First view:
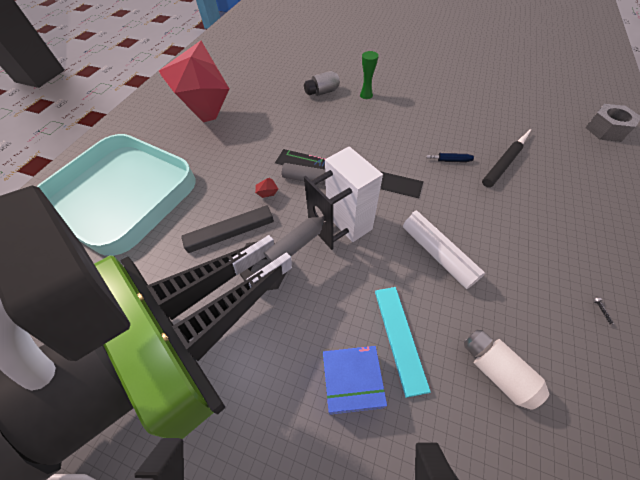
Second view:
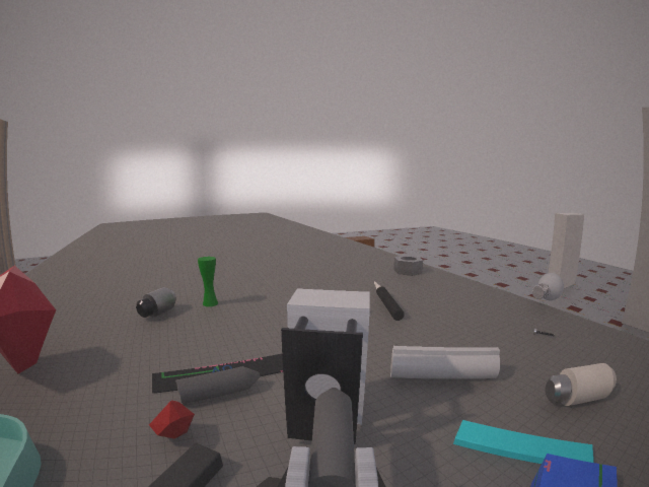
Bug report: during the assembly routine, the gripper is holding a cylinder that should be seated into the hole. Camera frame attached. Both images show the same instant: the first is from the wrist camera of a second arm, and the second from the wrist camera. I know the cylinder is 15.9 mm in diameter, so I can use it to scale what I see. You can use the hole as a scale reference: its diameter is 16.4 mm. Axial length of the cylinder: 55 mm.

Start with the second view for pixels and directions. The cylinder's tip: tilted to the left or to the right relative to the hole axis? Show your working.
Tip at (333, 390)
50 mm back along its center line: (332, 477)
If it were straight, that would be at (318, 471)
The difference has a component of 15.1 px to the right
At about 2.93 px/mm, that's 15.1 / 2.93 = 5.2 mm
Its tail end leans asin(5.2 / 50) = 6° that way, so its tip points to the left
Answer: Left

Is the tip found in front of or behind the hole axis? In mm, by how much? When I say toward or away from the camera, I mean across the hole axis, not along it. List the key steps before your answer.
The second view: tip at (333, 390), hole at (322, 389)
The first view: tip at (322, 219), hole at (318, 214)
Let g be the gap along the axis, d the offset away from the second view's camera, and s the offset to the right in the second view
s ≈ 5.2 mm
In the second view it looks -0.6 mm out along the axis: 0.59 g + 0.8 d - 0.02 s = -0.6
In the first view it looks -0.6 mm out along the axis: 0.94 g + 0.31 d - 0.14 s = -0.6
Solving: g = 0.5 mm, d = -1.0 mm
Answer: In front, 1.0 mm

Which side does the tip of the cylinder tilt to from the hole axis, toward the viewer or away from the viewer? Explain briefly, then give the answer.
Tip at (333, 390)
50 mm back along its center line: (332, 477)
If it were straight, that would be at (318, 471)
The difference has a component of 3.8 px away from the viewer
At about 1.74 px/mm, that's 3.8 / 1.74 = 2.2 mm
Its tail end leans asin(2.2 / 50) = 3° that way, so its tip points toward the viewer
Answer: Toward
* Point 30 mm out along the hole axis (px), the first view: (289, 233)
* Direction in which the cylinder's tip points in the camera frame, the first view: [0.74, -0.61, 0.29]
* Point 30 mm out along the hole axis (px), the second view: (312, 432)
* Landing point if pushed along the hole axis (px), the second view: (333, 390)
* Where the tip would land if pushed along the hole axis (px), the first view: (322, 218)

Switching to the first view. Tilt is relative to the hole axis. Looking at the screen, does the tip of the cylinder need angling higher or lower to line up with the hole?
Lower

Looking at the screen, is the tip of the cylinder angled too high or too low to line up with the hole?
Too high
